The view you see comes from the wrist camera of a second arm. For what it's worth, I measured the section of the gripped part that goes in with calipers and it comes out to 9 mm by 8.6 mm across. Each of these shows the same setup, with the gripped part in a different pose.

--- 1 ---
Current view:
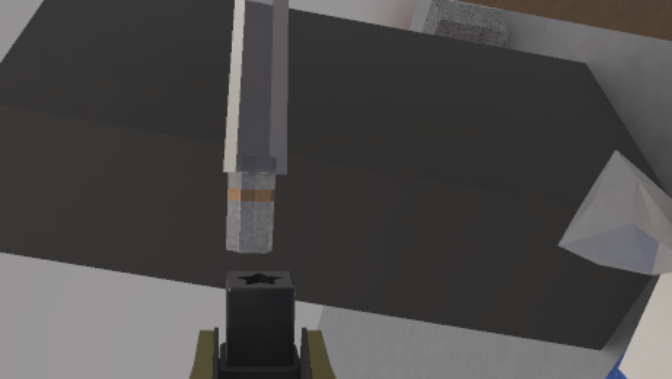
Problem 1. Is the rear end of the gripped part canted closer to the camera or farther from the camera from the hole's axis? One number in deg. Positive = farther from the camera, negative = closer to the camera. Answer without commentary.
8
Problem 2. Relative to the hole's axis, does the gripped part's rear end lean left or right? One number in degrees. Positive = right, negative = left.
2
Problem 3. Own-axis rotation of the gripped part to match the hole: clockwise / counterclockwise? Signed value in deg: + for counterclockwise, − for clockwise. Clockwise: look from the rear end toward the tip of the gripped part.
-8
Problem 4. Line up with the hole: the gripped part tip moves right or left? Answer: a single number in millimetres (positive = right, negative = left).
1.9

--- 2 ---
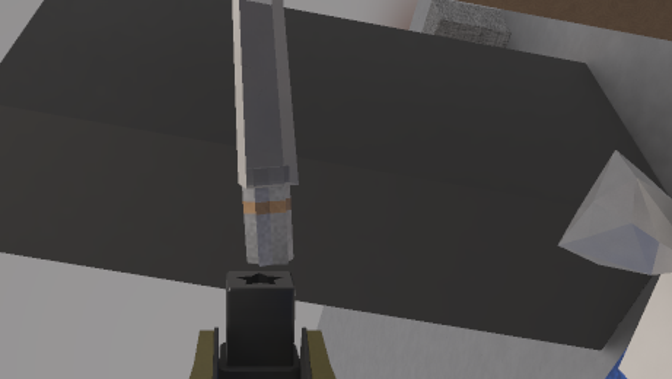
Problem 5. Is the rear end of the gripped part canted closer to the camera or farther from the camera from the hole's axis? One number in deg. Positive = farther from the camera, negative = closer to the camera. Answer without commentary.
4
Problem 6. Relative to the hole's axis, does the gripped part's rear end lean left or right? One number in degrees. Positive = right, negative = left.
-4
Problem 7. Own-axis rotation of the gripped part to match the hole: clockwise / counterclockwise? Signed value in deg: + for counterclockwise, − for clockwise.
-4
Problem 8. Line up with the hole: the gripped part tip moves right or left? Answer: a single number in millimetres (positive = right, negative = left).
-2.2

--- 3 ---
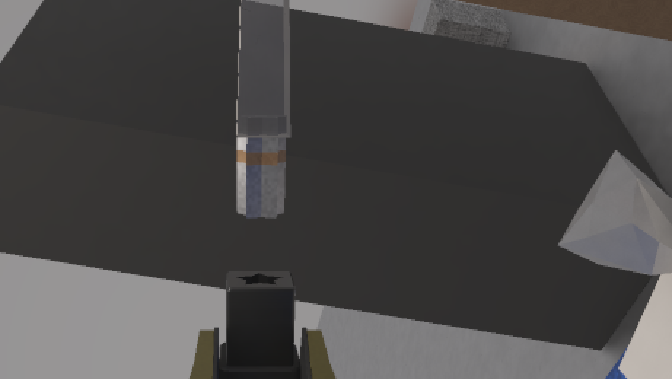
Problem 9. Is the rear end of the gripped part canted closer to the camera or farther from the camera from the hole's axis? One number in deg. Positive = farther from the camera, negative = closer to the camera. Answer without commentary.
0
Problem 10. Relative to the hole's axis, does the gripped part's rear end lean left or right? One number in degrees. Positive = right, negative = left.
0
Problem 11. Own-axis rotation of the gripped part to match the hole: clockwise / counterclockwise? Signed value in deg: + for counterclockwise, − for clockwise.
0
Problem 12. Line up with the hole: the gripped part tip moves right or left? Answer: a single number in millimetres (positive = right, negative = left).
0.0

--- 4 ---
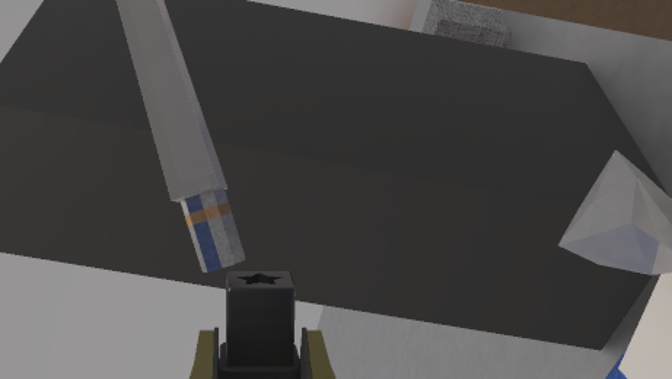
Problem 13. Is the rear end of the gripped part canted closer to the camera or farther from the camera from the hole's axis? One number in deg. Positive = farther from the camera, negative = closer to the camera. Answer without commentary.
11
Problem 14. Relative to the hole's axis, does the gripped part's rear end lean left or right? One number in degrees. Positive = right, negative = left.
-17
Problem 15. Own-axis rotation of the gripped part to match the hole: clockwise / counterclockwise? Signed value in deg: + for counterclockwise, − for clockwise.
4
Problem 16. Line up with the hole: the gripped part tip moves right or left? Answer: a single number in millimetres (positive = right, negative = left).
7.1

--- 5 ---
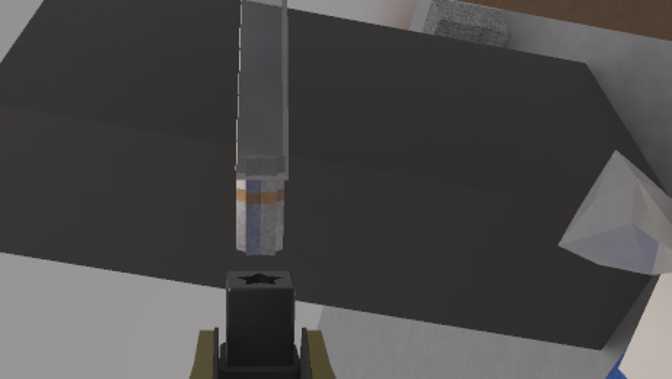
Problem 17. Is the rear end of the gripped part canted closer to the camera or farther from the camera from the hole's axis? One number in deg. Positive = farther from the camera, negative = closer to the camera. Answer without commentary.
0
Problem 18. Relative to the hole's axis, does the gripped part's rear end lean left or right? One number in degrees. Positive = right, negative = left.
0
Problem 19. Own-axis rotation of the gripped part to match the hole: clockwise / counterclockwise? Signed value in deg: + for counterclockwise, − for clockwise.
0
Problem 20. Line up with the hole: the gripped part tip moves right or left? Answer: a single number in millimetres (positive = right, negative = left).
0.1

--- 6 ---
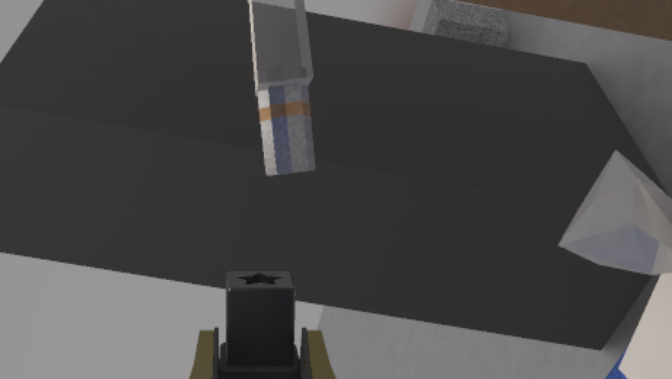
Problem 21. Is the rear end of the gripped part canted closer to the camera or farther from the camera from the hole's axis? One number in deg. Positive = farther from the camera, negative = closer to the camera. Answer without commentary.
8
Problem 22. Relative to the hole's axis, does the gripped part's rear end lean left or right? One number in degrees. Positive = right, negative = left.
-7
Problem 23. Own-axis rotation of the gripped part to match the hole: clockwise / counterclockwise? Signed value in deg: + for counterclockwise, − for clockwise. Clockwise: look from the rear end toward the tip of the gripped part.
0
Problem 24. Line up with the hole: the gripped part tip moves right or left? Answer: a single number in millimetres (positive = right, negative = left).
-5.5

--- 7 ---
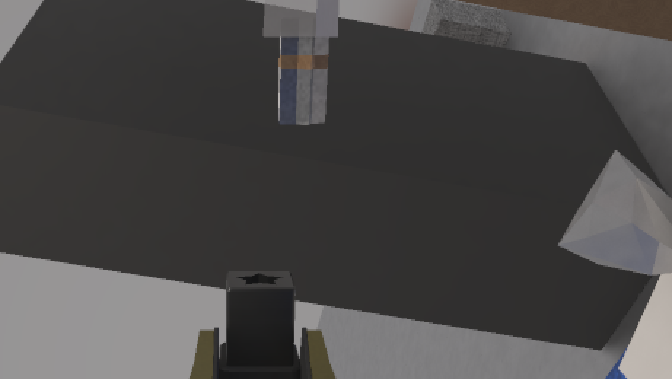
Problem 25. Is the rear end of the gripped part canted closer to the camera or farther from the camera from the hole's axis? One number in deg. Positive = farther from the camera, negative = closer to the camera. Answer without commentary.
-2
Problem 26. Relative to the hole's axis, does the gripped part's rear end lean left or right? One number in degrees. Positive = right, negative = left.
0
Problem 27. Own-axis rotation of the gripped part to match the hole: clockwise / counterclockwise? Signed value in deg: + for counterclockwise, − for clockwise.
19
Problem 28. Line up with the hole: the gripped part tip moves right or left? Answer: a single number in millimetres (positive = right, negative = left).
-6.8

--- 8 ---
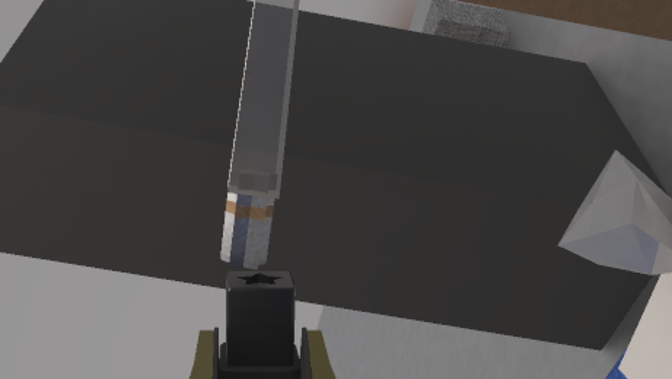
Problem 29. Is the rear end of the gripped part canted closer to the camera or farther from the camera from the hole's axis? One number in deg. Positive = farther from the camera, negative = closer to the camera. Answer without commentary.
0
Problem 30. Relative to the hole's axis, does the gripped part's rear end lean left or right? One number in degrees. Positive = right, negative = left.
7
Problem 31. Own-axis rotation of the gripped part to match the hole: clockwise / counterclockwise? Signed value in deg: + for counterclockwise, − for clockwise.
0
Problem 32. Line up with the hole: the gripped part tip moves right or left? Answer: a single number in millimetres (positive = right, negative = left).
3.3
